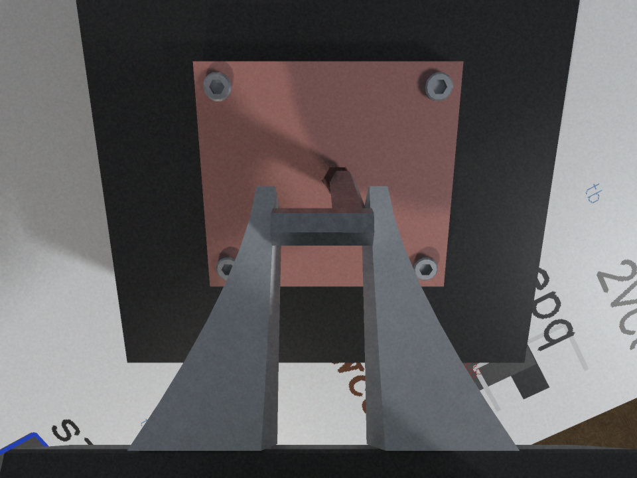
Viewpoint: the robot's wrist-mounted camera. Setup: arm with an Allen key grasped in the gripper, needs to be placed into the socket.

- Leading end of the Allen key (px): [342, 182]
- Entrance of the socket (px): [337, 180]
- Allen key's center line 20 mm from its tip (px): [347, 201]
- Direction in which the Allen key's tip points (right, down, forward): [0.00, -0.31, 0.95]
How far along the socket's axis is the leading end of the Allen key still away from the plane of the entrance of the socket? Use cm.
Hard to tell when looking along the axis: roughly 0.00 to 0.90 cm. A side view would settle it.
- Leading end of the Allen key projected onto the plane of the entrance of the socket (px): [342, 179]
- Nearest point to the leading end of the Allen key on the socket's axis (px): [337, 182]
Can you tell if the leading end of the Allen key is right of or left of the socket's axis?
Right
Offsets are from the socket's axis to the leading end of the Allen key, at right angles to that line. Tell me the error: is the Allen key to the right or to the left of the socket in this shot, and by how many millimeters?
To the right, 1.2 millimeters
